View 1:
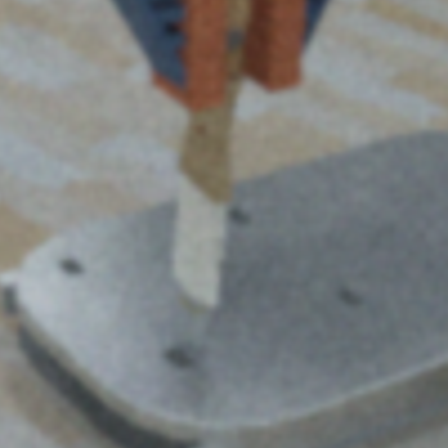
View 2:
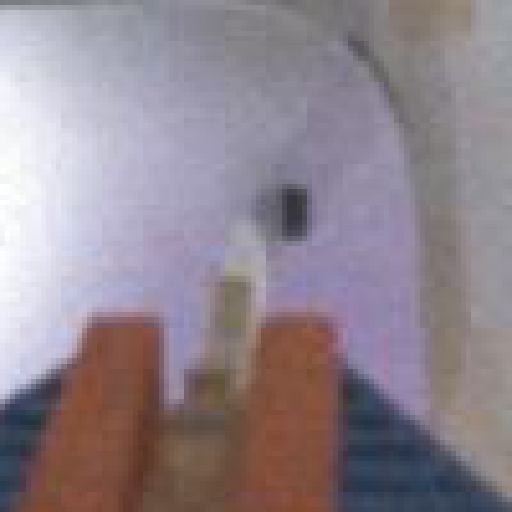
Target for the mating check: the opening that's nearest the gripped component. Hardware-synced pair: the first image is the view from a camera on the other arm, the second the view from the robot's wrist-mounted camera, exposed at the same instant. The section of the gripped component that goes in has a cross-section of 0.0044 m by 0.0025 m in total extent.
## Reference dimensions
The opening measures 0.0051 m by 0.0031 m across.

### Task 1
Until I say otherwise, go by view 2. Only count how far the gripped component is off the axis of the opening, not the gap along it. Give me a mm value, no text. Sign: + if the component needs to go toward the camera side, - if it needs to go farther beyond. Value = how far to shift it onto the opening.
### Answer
3
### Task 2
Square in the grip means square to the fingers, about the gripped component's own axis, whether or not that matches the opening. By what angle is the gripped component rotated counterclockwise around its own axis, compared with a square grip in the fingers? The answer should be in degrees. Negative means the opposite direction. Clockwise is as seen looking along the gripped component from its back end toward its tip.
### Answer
0
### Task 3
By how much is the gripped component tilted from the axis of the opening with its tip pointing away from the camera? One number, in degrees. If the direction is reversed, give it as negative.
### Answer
6
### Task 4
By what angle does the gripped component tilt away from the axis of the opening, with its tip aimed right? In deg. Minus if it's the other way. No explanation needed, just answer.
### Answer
1
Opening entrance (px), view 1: [177, 357]
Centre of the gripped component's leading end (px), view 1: [190, 338]
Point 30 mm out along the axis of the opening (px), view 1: [180, 175]
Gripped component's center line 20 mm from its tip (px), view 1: [200, 227]
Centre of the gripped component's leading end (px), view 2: [254, 245]
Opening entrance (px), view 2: [294, 213]
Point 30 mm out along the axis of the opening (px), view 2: [281, 359]
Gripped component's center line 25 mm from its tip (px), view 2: [234, 336]
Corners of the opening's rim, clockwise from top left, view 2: [277, 187], [308, 186], [310, 239], [280, 240]
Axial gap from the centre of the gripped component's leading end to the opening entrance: 0 mm
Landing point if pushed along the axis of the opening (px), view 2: [254, 243]
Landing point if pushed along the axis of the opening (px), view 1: [190, 341]
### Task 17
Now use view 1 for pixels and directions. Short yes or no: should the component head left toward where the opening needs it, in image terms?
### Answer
Yes
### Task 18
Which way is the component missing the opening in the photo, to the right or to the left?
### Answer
It's missing it to the right.
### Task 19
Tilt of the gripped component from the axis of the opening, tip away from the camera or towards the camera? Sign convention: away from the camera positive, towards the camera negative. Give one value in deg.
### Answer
5
